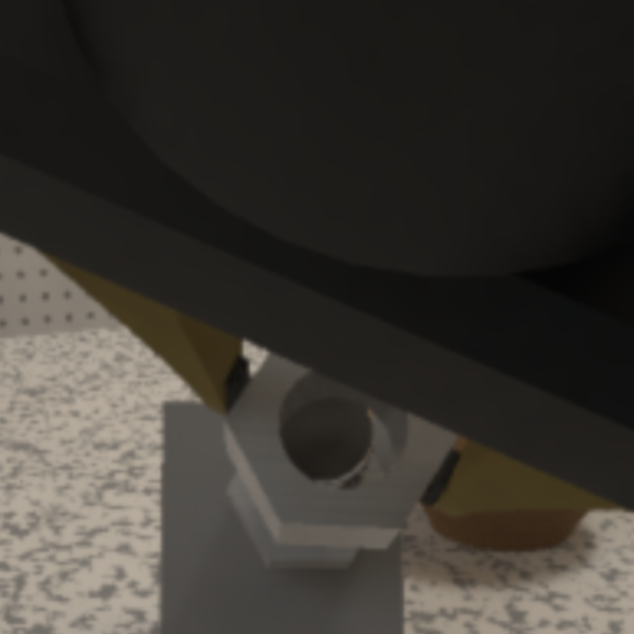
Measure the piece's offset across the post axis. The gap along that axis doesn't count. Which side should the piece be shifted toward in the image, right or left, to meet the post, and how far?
Left, 2.6 mm
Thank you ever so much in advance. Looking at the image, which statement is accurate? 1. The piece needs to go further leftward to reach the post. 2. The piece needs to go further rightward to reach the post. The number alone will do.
1
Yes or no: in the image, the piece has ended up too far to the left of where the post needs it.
No
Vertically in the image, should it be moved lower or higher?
Higher
